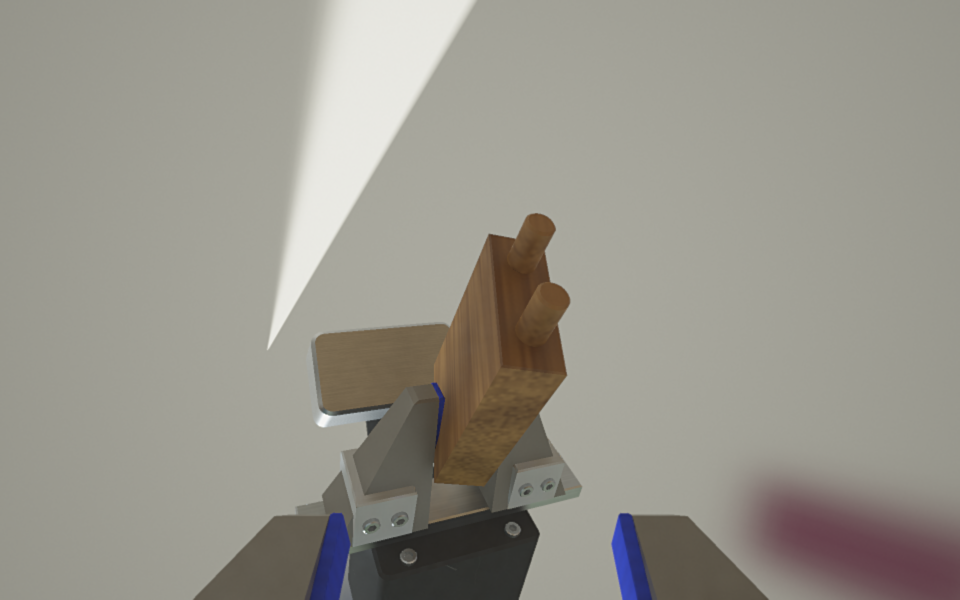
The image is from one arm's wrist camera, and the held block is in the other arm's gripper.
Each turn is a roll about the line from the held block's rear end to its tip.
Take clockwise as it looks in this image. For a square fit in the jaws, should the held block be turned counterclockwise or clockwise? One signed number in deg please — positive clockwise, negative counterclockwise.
-15
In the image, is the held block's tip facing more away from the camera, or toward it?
Toward
